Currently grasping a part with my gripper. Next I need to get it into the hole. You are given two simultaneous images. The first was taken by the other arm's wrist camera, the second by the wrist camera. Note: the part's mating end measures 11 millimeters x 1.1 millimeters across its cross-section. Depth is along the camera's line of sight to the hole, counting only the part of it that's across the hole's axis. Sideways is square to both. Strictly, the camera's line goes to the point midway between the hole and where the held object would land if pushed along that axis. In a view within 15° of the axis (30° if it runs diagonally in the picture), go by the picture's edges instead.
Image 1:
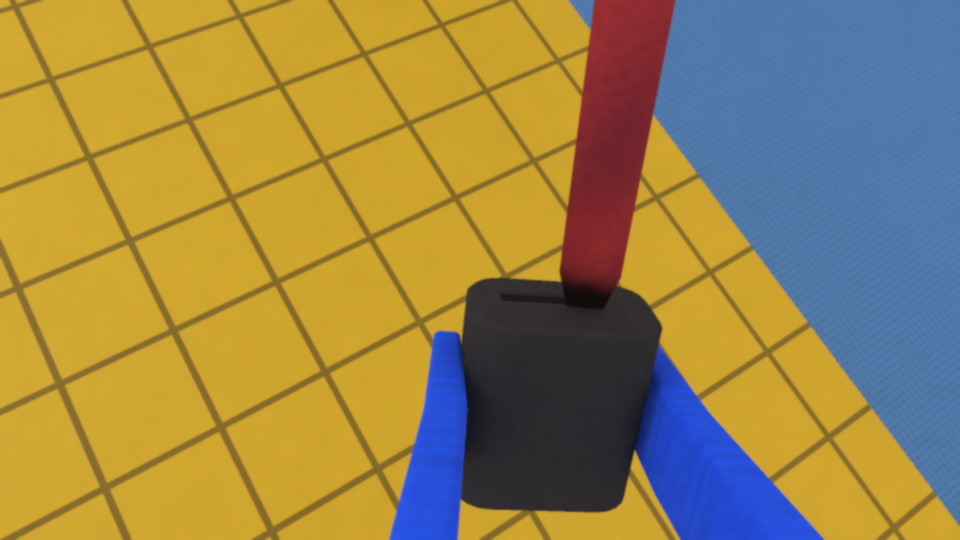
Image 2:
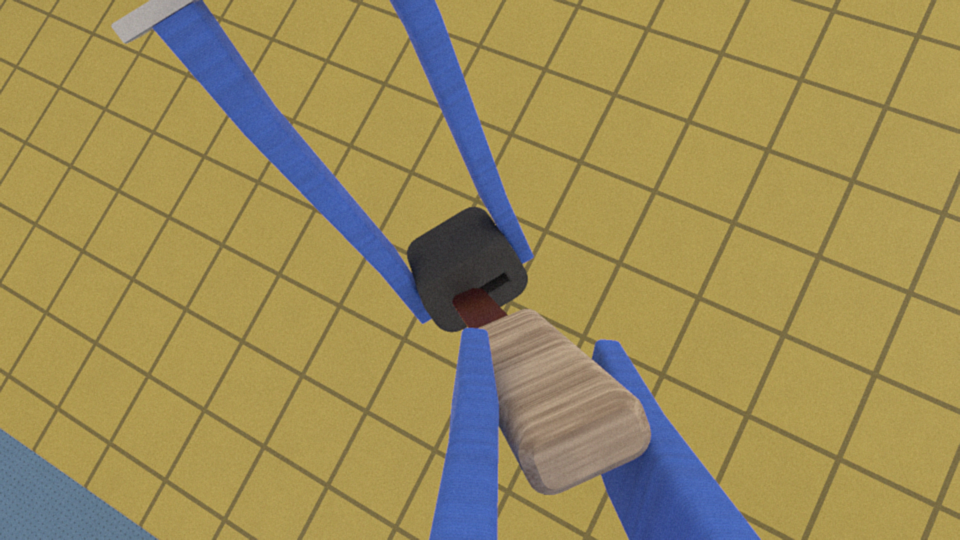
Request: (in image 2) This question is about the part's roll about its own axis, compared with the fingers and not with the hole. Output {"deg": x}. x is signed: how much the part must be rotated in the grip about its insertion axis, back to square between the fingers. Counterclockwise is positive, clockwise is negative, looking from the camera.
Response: {"deg": -28}

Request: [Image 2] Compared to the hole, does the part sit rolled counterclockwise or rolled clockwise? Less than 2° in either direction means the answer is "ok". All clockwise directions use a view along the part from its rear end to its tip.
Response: clockwise

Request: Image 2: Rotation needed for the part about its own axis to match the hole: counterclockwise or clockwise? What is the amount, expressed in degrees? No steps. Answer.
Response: counterclockwise, 10°

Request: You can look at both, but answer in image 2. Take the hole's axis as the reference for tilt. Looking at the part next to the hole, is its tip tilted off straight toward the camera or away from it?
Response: Its tip is tilted off away from the camera.

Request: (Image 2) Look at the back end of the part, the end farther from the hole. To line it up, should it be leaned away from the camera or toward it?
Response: Away
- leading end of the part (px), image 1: (584, 307)
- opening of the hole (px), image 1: (536, 297)
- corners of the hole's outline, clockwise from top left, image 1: (500, 291), (570, 295), (573, 303), (502, 299)
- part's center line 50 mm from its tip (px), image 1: (627, 44)
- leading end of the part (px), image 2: (464, 292)
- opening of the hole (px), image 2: (490, 287)
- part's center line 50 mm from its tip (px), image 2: (491, 326)
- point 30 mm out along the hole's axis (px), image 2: (513, 328)
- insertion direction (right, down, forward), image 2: [-0.22, -0.40, 0.89]
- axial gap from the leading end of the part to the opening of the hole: 0.4 mm
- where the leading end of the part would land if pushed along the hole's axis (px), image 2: (464, 291)
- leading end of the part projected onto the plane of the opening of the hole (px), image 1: (584, 308)

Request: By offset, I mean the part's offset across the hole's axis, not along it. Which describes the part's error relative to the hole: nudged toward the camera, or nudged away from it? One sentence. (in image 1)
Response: It's nudged toward the camera.

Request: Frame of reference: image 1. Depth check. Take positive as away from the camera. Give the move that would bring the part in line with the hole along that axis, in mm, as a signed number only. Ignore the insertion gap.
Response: +1.6
